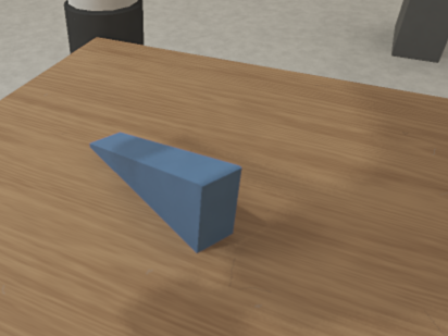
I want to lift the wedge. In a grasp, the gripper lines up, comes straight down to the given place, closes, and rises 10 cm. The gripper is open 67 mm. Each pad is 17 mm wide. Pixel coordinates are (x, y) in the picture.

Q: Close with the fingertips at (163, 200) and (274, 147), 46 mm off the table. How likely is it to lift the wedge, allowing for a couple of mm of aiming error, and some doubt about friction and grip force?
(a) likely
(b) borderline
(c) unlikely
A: c
